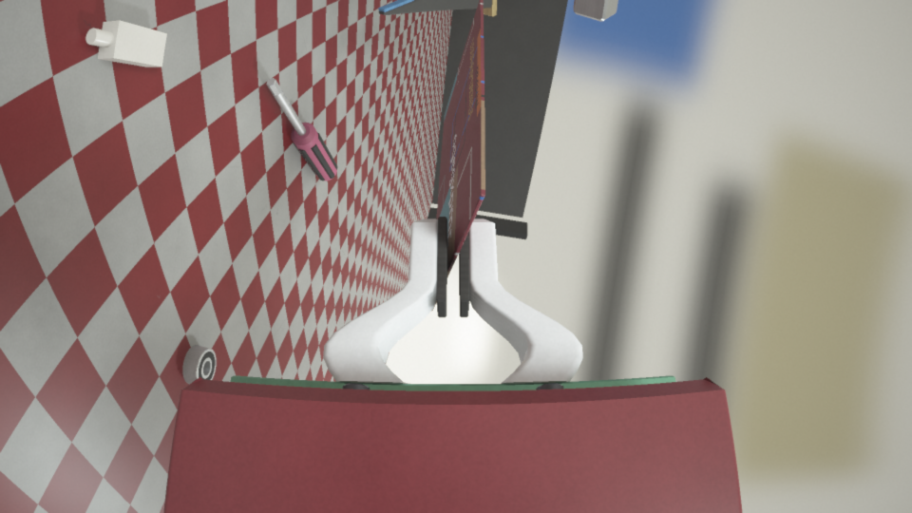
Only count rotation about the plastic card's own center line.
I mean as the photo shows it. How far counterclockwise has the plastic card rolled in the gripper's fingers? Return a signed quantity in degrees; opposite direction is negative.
-13
